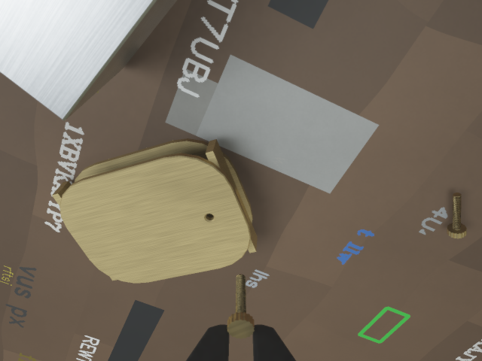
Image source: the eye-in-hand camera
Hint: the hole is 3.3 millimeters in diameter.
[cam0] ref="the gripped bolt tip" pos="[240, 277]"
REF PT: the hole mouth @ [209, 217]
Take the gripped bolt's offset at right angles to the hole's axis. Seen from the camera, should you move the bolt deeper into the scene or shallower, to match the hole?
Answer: Deeper
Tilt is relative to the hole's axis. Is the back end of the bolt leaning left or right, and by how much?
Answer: Right, 4.0°
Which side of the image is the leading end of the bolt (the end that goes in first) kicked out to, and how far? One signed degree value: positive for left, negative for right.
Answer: 4.0°
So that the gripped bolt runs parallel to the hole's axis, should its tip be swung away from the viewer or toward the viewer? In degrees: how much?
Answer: 5.0 degrees toward
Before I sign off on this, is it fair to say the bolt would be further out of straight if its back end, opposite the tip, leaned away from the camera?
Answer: No
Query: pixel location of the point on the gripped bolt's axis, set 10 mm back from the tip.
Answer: [240, 301]
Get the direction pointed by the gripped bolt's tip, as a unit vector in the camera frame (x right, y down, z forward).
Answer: [0.00, -0.47, 0.88]
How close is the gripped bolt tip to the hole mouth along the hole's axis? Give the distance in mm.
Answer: 37 mm
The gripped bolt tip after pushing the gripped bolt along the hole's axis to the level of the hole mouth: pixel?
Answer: [248, 206]
